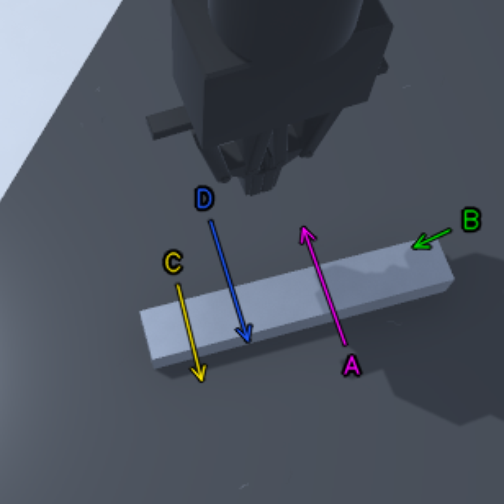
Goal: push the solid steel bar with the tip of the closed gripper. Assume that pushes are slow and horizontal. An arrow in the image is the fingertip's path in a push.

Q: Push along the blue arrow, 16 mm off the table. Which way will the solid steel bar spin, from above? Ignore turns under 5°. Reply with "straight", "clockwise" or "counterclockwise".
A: counterclockwise
